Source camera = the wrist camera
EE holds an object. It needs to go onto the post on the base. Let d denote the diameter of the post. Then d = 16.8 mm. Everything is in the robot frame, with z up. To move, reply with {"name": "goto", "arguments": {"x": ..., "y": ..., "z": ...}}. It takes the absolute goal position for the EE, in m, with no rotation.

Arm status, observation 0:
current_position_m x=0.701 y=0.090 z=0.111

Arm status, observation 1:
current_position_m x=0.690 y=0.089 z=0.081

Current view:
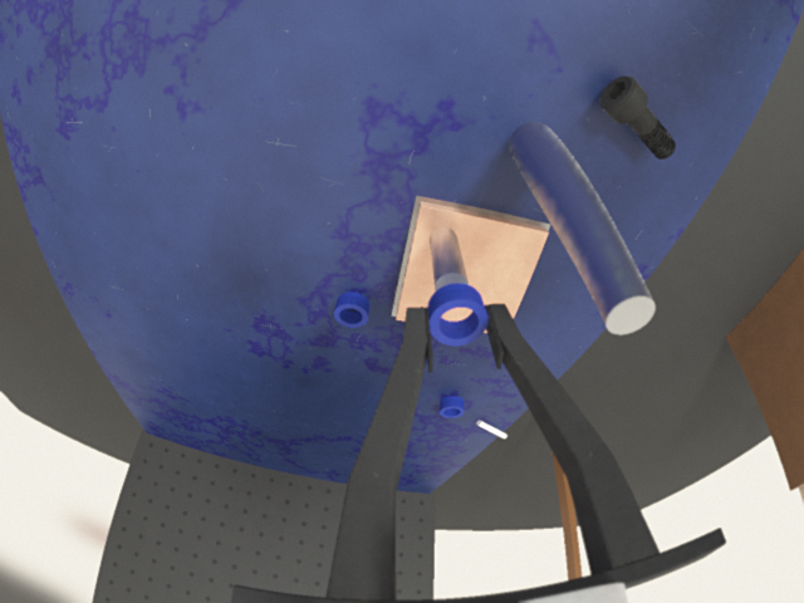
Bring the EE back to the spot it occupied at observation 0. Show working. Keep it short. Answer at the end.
Now at x=0.690 y=0.089 z=0.081
Move by x=0.011 y=0.001 z=0.030
x: 0.690 + 0.011 = 0.701
y: 0.089 + 0.001 = 0.090
z: 0.081 + 0.030 = 0.111
Final answer: {"name": "goto", "arguments": {"x": 0.701, "y": 0.090, "z": 0.111}}
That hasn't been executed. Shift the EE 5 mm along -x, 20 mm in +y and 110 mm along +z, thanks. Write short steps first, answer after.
Now at x=0.690 y=0.089 z=0.081
Move by x=-0.005 y=0.020 z=0.110
x: 0.690 - 0.005 = 0.685
y: 0.089 + 0.020 = 0.109
z: 0.081 + 0.110 = 0.191
Final answer: {"name": "goto", "arguments": {"x": 0.685, "y": 0.109, "z": 0.191}}
